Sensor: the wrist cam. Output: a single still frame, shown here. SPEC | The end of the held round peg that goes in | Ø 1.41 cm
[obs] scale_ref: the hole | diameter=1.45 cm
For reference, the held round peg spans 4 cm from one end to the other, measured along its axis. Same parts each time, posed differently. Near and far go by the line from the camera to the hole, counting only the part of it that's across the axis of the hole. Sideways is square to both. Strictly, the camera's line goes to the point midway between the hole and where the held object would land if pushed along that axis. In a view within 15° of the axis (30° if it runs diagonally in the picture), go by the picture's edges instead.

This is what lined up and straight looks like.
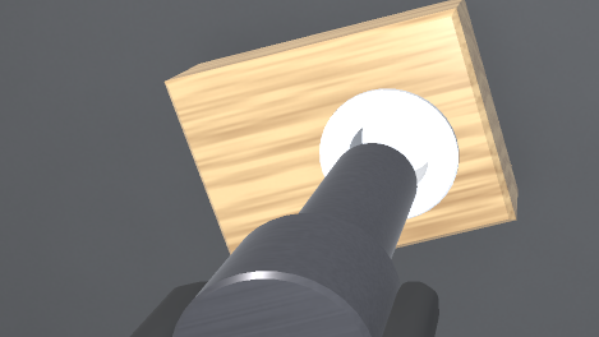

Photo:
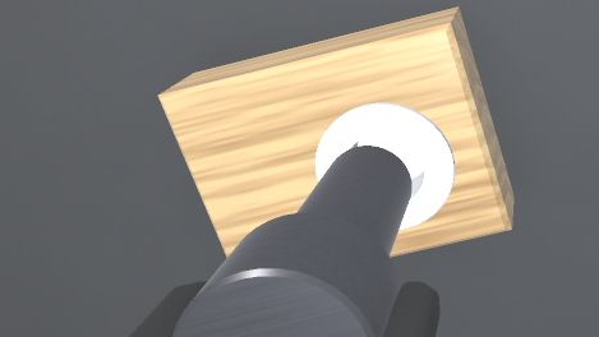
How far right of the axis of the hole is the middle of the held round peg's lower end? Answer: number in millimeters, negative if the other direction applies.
-1.2
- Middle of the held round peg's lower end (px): (368, 186)
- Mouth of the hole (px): (384, 170)

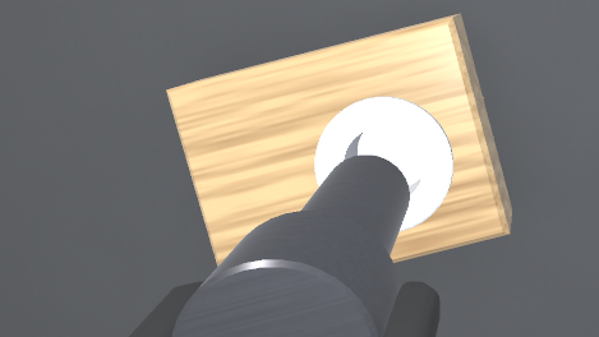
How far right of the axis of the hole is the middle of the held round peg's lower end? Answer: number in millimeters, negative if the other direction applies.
-0.2
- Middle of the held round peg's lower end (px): (366, 196)
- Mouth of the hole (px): (383, 166)

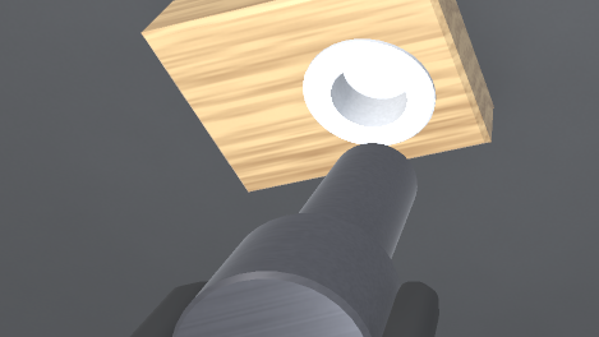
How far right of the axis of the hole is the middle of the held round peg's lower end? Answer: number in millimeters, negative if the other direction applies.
5.2
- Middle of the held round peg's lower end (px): (374, 183)
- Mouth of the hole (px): (369, 97)

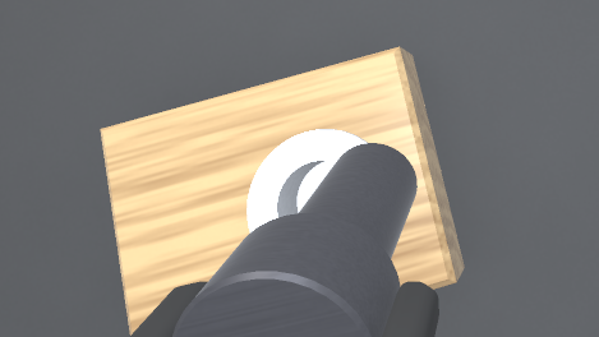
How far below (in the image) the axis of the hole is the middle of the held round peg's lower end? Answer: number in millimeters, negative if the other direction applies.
-0.6
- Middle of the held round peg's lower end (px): (374, 183)
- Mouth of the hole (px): (319, 204)

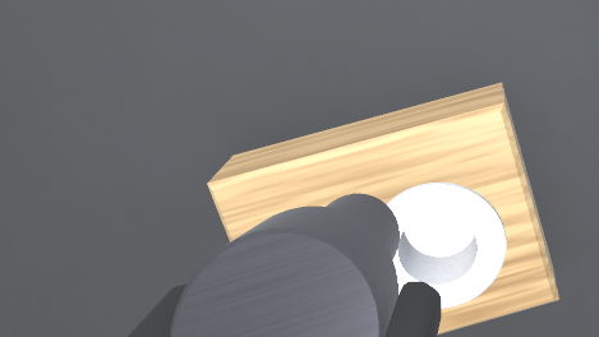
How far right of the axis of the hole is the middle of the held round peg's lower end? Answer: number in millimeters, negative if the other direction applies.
-14.1
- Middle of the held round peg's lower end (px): (356, 237)
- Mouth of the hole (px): (437, 249)

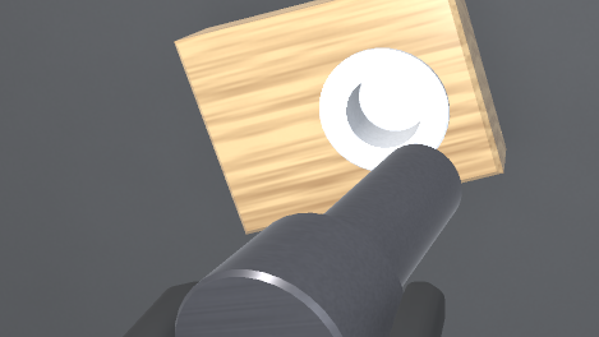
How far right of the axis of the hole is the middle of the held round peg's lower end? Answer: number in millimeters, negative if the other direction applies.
11.7
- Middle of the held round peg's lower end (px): (420, 184)
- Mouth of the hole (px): (383, 112)

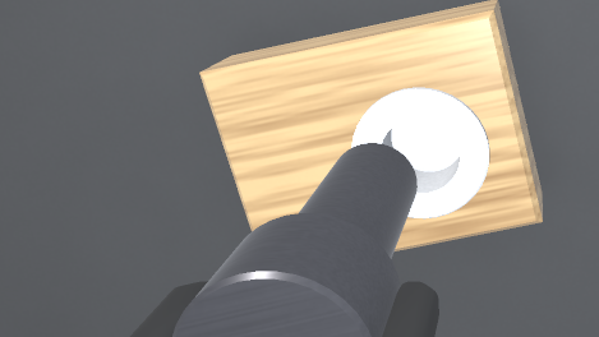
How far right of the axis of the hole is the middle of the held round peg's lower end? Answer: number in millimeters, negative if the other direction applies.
-5.0
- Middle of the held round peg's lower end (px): (374, 183)
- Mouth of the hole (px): (420, 156)
